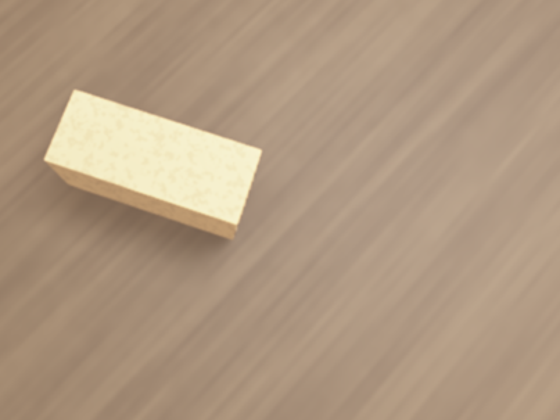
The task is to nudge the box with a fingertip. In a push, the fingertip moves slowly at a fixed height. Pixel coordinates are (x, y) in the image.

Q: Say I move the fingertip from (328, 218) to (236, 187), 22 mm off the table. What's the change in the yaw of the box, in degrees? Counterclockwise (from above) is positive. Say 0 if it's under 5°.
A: 0
